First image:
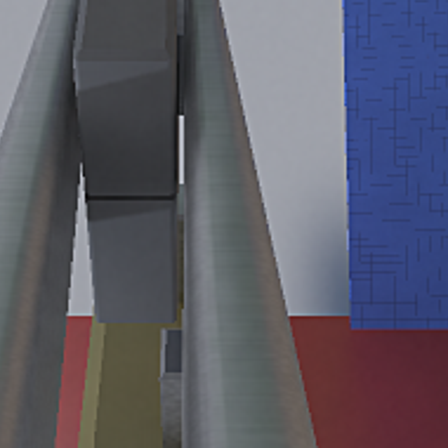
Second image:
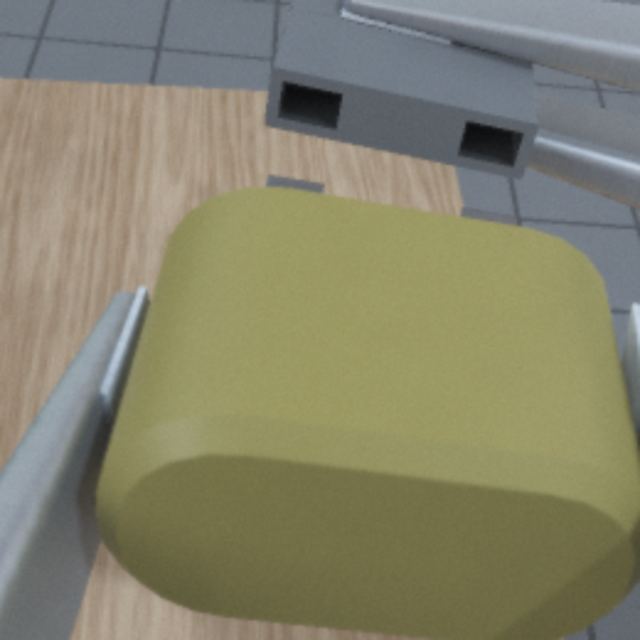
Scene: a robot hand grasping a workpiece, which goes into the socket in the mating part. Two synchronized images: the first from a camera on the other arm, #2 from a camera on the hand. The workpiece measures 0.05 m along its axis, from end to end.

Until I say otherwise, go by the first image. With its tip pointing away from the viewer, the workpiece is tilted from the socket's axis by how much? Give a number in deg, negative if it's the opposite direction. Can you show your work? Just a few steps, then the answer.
Tip at (181, 268)
10 mm back along its center line: (183, 326)
If it were straight, that would be at (182, 323)
The difference has a component of 3.0 px toward the viewer
At about 7.12 px/mm, that's 3.0 / 7.12 = 0.4 mm
Its tail end leans asin(0.4 / 10) = 2° that way, so its tip points away from the viewer
Final answer: +2
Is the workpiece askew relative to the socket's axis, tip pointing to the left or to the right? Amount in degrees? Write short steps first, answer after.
Tip at (181, 268)
10 mm back along its center line: (183, 326)
If it were straight, that would be at (182, 323)
The difference has a component of 1.3 px to the right
At about 8.41 px/mm, that's 1.3 / 8.41 = 0.2 mm
Its tail end leans asin(0.2 / 10) = 1° that way, so its tip points to the left
Final answer: left, 1°
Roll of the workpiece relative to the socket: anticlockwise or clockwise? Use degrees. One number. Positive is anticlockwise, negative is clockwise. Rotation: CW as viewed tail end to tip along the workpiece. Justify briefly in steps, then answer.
Across its tip, its midline runs from (164, 268) to (199, 268)
Matched to the socket, that would run from (164, 269) to (199, 268)
So it's rolled about 1° anticlockwise
Final answer: +1
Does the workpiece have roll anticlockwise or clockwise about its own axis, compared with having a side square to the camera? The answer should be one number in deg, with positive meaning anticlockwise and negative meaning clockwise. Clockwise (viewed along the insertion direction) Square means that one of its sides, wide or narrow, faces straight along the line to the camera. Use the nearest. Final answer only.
+3
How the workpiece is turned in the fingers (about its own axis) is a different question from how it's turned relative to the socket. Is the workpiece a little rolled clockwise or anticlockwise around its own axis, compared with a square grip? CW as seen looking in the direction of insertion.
clockwise
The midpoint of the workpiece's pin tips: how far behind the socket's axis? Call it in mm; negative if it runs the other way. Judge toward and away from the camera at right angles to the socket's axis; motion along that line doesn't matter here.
-0.4
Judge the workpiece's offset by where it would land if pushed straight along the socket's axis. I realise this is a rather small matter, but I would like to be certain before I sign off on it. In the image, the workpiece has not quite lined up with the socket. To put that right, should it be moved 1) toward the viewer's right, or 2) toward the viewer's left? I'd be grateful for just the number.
2
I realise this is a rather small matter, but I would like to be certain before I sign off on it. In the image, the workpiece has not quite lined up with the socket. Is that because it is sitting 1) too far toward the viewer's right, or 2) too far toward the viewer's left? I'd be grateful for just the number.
1
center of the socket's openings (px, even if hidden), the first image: (142, 196)
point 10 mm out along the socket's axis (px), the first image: (144, 257)
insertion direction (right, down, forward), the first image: [0.00, -0.80, -0.60]
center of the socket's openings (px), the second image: (401, 125)
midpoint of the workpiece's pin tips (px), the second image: (391, 207)
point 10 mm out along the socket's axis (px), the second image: (396, 168)
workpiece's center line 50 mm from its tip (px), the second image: (380, 557)
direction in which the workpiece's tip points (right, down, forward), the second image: [-0.02, -0.67, 0.74]
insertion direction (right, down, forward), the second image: [0.02, -0.65, 0.76]
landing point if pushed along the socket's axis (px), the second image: (396, 156)
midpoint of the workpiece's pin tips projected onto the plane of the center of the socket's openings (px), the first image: (181, 198)
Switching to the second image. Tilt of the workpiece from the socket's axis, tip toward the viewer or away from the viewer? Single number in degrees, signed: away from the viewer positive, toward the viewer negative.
-1
